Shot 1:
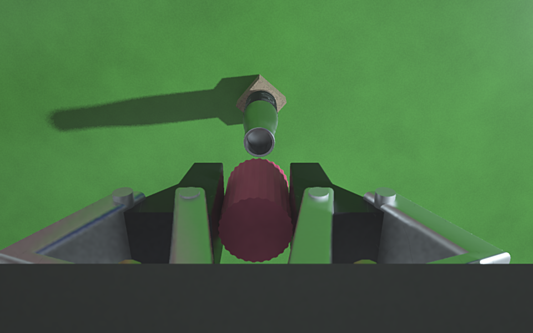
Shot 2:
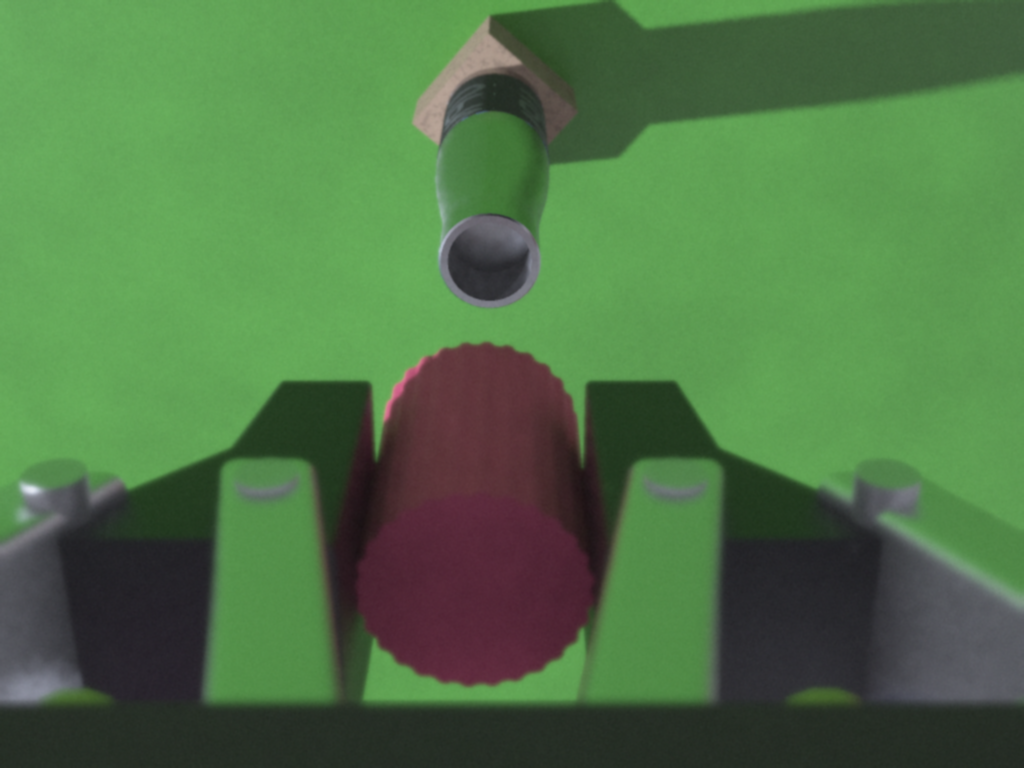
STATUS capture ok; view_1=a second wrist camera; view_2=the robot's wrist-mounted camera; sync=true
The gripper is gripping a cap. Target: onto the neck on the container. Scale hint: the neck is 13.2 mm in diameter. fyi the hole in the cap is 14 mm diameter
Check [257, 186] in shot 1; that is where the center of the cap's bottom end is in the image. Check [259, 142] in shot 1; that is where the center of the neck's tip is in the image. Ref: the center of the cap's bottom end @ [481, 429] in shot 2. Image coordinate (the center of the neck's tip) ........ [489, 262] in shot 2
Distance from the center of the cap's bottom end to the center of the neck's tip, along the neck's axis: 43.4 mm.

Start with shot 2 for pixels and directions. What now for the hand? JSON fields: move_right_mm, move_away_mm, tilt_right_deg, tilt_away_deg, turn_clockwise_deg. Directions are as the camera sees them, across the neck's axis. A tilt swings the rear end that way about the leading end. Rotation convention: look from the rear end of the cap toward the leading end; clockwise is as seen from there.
{"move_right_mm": 0.2, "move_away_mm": -0.2, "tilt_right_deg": 0, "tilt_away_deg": 0, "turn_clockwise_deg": 0}
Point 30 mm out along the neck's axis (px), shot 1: [257, 170]
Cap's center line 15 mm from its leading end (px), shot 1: [256, 208]
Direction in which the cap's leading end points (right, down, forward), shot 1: [0.00, -0.37, 0.93]
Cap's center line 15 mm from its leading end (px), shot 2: [477, 512]
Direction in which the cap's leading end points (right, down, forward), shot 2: [0.00, -0.46, 0.89]
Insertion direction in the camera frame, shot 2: [0.00, -0.46, 0.89]
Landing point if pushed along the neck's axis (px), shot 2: [487, 264]
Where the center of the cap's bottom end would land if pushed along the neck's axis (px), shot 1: [259, 142]
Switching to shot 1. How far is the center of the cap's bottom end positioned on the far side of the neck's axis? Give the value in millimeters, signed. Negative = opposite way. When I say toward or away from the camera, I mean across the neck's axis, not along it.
-0.2
